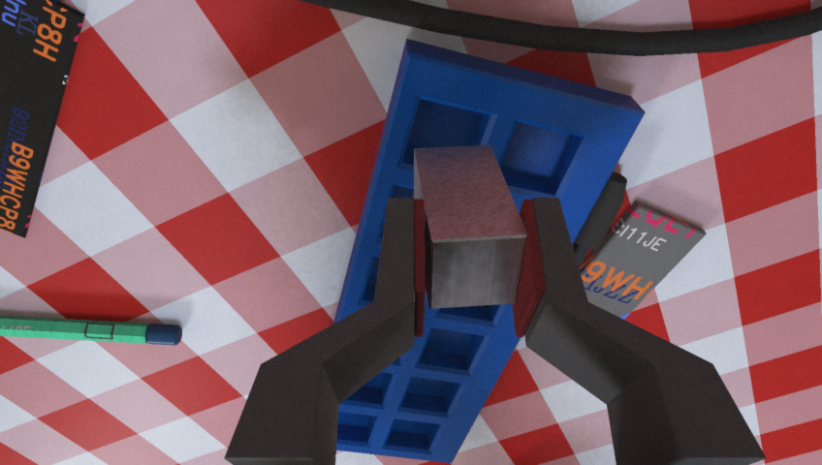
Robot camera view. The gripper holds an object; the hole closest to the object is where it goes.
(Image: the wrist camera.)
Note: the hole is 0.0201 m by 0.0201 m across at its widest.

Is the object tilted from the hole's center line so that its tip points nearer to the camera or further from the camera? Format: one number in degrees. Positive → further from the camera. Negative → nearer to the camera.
-1.9
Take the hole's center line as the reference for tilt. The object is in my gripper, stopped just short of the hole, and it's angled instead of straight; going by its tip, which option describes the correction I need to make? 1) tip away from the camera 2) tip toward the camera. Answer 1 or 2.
1
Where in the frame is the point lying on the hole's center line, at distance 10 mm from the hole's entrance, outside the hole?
(449, 159)
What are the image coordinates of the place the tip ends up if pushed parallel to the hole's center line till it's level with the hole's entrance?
(444, 145)
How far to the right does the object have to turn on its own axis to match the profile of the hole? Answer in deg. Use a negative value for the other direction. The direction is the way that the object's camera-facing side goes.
+14.8
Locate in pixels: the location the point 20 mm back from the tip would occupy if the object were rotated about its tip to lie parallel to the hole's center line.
(458, 224)
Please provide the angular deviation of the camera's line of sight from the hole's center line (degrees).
28.0
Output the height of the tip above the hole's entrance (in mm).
17.8
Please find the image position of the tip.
(450, 178)
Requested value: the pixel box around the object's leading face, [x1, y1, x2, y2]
[414, 145, 488, 209]
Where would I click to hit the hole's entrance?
(445, 141)
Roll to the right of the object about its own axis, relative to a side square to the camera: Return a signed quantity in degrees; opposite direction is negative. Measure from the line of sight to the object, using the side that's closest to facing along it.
+15.4
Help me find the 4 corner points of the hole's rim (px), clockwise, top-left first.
(420, 100), (491, 117), (468, 179), (402, 165)
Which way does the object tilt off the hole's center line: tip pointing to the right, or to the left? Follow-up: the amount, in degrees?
2.8 degrees left
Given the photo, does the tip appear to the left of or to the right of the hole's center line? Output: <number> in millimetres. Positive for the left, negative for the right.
+0.5
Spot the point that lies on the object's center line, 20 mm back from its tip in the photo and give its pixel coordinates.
(463, 225)
